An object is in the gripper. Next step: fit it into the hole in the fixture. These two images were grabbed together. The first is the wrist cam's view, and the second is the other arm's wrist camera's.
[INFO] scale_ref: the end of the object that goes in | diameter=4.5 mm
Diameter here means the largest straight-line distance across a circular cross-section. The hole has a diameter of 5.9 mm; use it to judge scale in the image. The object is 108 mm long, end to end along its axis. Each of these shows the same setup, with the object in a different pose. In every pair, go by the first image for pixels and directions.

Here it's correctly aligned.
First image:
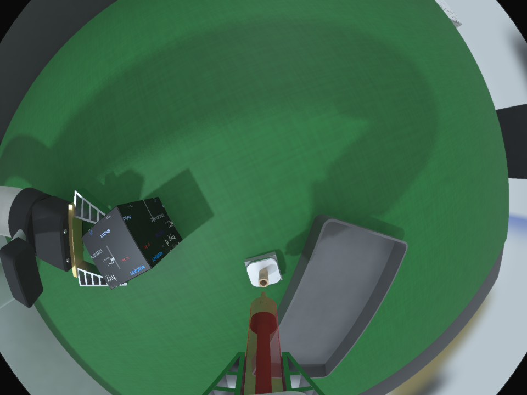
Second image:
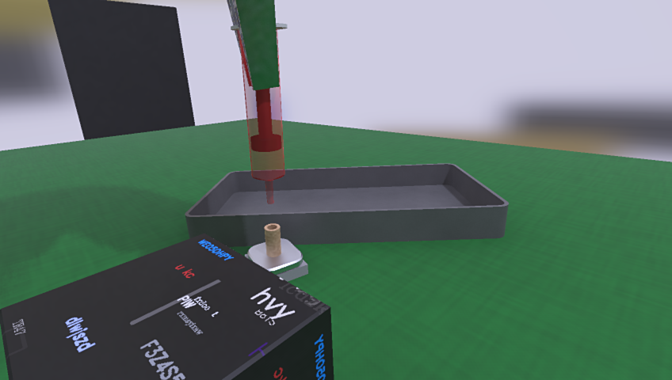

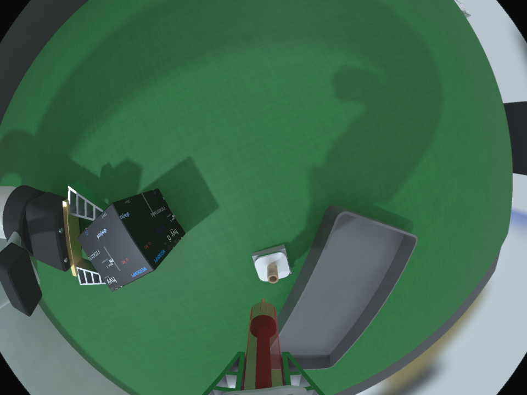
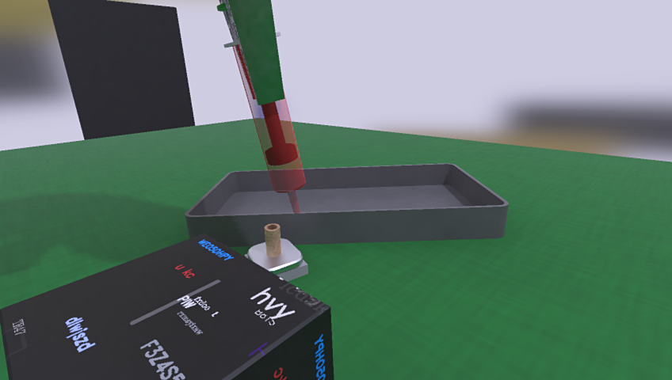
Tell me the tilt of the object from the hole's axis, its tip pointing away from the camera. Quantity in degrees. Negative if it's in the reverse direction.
11

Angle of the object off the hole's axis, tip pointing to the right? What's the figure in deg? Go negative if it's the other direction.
-1
